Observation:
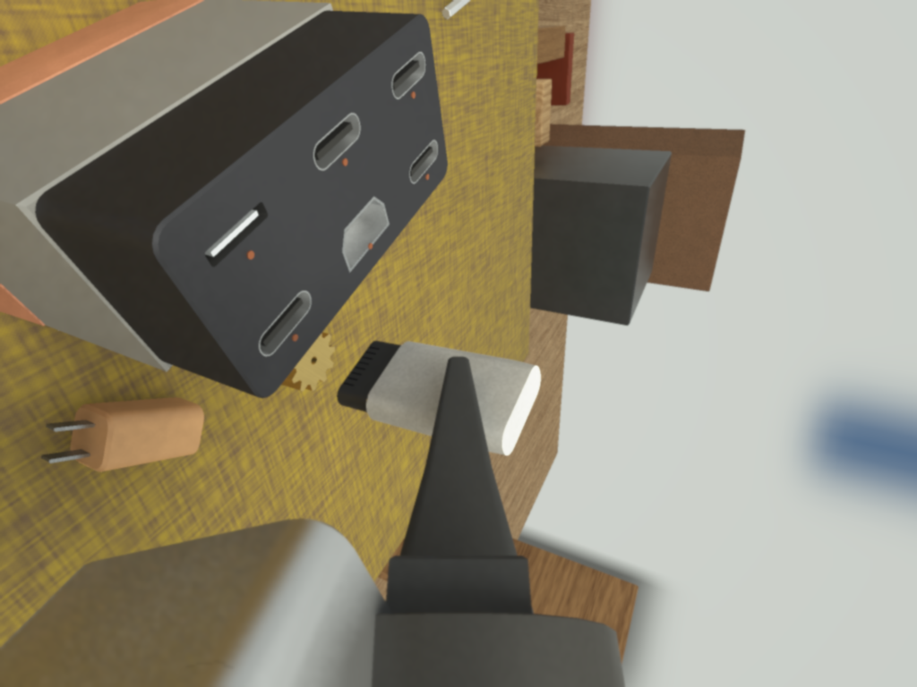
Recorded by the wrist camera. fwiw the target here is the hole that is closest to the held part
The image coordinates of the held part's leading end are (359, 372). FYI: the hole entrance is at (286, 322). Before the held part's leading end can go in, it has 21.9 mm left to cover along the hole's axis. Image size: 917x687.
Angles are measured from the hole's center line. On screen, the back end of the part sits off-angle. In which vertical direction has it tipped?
Up

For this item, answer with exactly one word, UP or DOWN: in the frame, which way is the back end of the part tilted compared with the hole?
UP

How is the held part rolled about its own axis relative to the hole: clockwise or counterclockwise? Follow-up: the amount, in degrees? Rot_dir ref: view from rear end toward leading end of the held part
0 degrees

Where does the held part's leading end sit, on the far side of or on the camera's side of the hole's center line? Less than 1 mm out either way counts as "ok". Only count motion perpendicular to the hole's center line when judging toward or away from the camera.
Far side

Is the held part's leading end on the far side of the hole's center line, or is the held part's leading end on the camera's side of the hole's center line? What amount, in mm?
Far side, 7.5 mm

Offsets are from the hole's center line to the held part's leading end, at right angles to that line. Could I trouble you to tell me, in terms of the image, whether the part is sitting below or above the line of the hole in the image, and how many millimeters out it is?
Below, 6.8 mm

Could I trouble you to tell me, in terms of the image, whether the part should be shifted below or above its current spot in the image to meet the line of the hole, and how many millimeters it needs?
Above, 6.8 mm

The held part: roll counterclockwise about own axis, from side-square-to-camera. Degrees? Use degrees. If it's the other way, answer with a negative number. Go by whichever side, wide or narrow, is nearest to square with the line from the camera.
-32

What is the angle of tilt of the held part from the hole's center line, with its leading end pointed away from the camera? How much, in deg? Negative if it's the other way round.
9

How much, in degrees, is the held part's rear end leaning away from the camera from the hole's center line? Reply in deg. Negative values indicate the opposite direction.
-9
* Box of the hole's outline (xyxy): [260, 292, 309, 354]
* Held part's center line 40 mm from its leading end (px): (494, 402)
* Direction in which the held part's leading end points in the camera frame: [-0.87, -0.15, 0.47]
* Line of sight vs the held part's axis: 52 degrees
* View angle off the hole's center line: 51 degrees
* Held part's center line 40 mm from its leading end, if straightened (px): (498, 417)
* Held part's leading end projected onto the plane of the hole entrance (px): (294, 350)
